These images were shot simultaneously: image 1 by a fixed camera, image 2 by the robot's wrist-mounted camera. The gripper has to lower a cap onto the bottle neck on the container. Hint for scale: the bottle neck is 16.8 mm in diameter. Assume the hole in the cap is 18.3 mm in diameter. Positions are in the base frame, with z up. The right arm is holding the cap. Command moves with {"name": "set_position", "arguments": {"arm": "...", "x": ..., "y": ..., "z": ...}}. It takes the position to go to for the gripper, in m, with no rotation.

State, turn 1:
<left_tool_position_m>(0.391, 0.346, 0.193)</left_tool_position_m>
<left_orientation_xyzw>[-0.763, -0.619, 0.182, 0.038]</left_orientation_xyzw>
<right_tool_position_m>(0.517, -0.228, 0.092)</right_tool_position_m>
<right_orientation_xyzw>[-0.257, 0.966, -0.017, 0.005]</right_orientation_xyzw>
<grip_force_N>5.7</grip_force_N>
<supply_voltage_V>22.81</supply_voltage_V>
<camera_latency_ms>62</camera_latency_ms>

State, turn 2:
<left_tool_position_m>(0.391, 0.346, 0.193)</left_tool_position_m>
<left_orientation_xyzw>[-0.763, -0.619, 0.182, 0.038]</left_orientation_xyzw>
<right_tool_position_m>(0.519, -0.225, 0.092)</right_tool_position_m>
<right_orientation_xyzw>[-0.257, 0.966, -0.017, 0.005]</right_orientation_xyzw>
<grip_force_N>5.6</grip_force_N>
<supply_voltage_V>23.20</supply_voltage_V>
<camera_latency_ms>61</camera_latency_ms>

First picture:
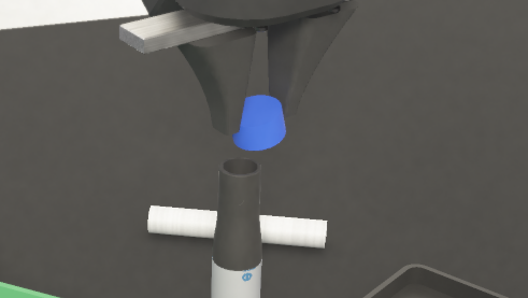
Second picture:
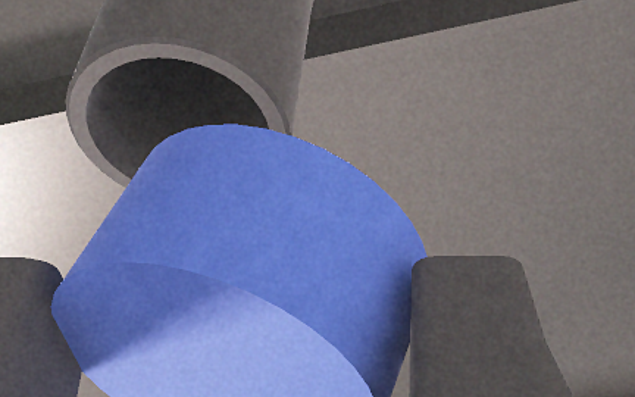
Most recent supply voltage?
23.20 V
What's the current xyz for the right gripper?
(0.519, -0.225, 0.092)
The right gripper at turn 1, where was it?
(0.517, -0.228, 0.092)
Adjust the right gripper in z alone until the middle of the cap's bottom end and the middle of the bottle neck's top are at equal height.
{"name": "set_position", "arguments": {"arm": "right", "x": 0.519, "y": -0.225, "z": 0.081}}
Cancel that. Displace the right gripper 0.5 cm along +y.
{"name": "set_position", "arguments": {"arm": "right", "x": 0.519, "y": -0.220, "z": 0.092}}
